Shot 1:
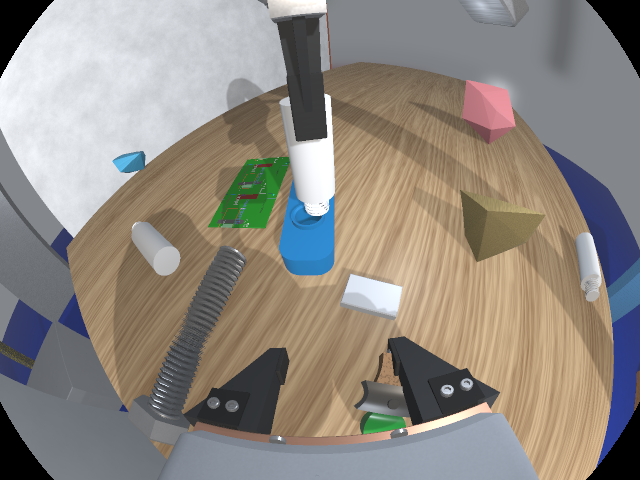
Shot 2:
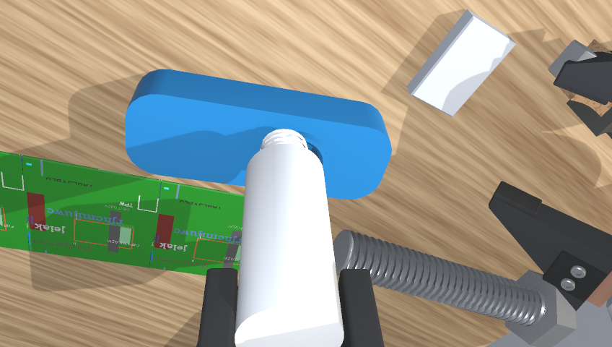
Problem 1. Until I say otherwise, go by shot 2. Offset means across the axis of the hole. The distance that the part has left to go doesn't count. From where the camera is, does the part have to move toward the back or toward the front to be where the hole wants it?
back

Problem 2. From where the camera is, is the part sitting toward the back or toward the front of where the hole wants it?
front

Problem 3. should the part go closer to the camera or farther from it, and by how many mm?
farther from the camera, 7.0 mm

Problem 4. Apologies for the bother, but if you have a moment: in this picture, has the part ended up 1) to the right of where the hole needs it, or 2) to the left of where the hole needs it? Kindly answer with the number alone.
2

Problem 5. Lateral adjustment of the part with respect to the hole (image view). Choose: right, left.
Right
